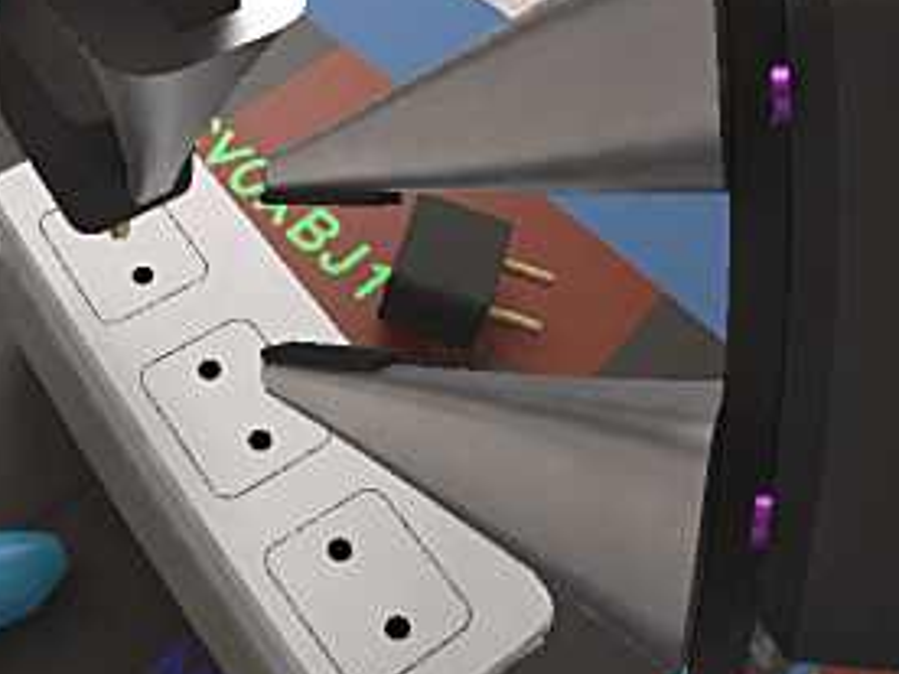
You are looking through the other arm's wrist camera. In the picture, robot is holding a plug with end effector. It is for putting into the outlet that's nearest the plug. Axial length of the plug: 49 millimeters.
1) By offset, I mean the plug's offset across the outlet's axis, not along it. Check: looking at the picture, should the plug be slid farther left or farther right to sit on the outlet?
Farther right
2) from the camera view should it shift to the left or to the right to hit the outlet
to the right
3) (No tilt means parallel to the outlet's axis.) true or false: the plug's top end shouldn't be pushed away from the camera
false
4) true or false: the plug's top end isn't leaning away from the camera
true
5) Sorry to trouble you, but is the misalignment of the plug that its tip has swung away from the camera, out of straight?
Yes
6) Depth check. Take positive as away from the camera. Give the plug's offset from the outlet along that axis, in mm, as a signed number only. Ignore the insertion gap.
-1.6
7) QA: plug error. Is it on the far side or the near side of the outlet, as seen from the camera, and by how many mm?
Near side, 1.6 mm
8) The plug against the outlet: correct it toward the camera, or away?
away
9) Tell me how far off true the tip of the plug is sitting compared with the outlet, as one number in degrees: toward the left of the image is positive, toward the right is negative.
2°
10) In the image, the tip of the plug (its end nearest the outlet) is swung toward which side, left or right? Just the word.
left
